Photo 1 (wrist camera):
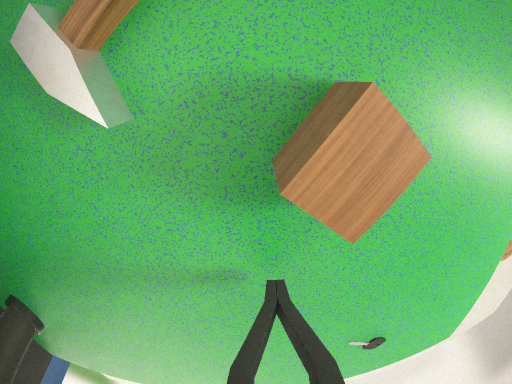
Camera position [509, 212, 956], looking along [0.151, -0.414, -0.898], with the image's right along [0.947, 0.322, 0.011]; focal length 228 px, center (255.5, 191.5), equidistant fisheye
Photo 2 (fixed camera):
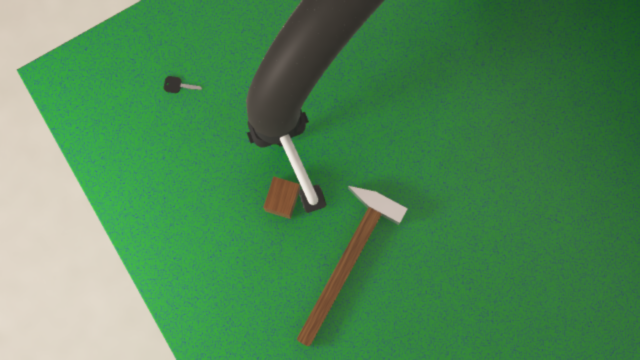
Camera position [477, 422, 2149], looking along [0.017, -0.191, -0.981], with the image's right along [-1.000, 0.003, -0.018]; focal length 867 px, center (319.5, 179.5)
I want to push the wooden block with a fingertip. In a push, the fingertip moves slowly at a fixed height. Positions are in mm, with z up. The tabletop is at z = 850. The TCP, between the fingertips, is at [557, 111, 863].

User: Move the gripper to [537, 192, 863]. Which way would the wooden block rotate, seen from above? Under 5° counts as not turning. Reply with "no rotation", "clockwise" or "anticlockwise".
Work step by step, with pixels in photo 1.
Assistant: The push goes from [275, 287] to [299, 154].
In photo 1, it goes mostly up.
The center of mass is at [347, 157]. Projected to the push's height, it's at [342, 153].
The push's line passes left of the center of mass.
Pushing up, left of the center of mass, turns it clockwise.
Answer: clockwise

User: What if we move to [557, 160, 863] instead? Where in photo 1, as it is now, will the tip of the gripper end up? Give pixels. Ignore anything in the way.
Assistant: [310, 226]
